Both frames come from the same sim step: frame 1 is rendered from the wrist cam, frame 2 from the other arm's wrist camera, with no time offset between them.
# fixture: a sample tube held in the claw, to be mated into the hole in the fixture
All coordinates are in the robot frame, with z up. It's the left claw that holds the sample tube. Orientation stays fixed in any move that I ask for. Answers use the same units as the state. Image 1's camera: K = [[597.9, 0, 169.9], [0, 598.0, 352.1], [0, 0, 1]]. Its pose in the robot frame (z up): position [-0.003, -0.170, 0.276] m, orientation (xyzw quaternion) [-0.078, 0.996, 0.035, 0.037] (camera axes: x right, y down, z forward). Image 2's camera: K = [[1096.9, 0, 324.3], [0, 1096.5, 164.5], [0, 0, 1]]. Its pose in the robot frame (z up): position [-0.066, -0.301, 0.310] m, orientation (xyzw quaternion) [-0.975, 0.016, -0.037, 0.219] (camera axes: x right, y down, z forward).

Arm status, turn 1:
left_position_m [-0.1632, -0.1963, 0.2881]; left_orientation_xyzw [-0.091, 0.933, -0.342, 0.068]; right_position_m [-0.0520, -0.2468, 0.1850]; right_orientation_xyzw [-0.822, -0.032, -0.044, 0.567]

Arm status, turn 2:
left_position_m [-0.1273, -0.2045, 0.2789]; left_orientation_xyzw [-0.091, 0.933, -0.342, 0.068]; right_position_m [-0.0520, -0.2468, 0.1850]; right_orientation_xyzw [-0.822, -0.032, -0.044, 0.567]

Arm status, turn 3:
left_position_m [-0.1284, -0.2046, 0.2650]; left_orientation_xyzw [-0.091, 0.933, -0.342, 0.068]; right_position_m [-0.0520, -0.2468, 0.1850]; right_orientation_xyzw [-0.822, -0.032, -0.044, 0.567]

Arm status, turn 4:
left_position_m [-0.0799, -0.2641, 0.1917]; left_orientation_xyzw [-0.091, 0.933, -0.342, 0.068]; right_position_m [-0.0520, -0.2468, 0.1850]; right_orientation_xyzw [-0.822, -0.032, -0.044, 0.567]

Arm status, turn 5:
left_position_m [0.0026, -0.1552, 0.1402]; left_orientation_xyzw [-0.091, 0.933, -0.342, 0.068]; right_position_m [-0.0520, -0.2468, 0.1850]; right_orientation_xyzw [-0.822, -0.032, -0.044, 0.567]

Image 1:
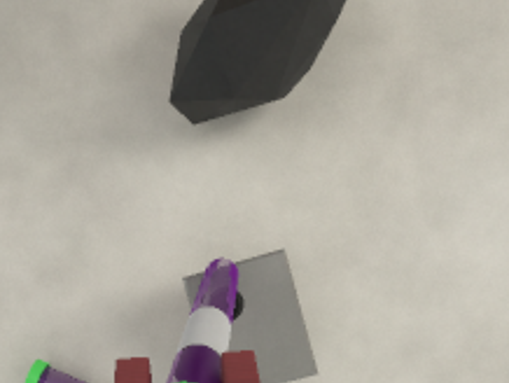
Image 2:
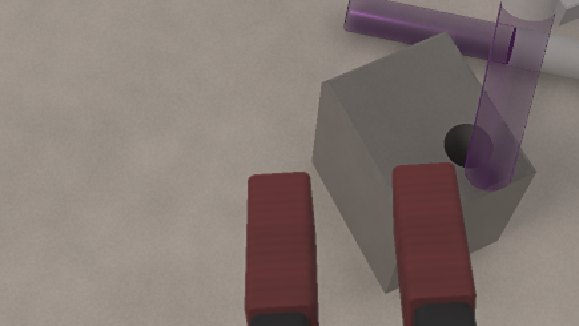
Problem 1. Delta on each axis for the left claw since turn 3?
[0.1310, 0.0494, -0.1248]
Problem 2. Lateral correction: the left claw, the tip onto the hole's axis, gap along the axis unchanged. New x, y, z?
[-0.0007, -0.1447, 0.1402]
